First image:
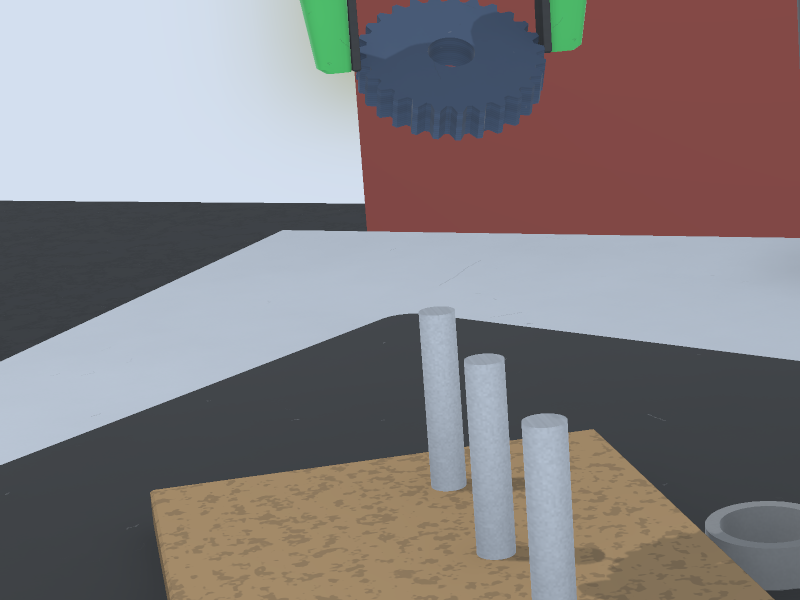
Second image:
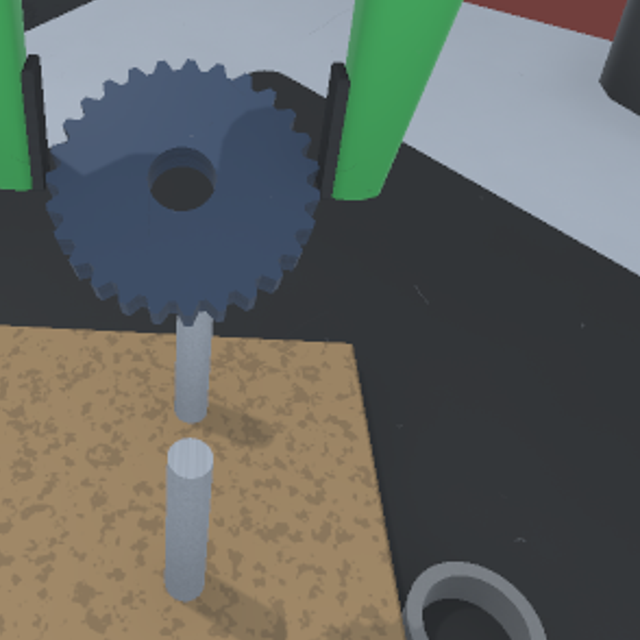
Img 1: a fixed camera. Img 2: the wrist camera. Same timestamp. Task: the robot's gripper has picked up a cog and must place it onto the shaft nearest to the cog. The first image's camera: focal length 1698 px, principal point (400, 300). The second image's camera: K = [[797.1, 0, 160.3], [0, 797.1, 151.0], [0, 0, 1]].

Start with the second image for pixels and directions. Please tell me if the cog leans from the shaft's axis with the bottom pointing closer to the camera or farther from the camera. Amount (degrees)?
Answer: Farther, 32°
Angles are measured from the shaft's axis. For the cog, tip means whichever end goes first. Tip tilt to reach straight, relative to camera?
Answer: 32° toward the camera.
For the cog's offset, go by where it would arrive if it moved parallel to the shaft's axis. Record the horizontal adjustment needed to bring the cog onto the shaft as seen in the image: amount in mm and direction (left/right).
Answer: 3.1 mm right
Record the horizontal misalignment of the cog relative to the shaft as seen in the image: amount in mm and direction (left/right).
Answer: 3.1 mm left
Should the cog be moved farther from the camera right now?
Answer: No
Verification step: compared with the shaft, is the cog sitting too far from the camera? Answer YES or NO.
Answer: YES
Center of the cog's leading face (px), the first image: (449, 79)
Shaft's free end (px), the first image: (484, 359)
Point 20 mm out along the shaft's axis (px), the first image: (478, 270)
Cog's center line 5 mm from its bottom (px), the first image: (450, 61)
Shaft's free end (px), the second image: (190, 457)
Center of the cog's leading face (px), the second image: (182, 196)
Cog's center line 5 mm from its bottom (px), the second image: (182, 184)
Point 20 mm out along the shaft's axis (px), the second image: (193, 389)
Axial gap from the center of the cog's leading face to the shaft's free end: 61.6 mm
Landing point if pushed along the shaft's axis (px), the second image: (175, 446)
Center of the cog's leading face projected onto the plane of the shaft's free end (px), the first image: (467, 358)
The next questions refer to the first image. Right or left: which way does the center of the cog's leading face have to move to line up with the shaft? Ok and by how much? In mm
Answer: Right, 3.5 mm
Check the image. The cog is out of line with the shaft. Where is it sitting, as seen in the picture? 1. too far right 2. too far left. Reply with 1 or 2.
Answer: 2
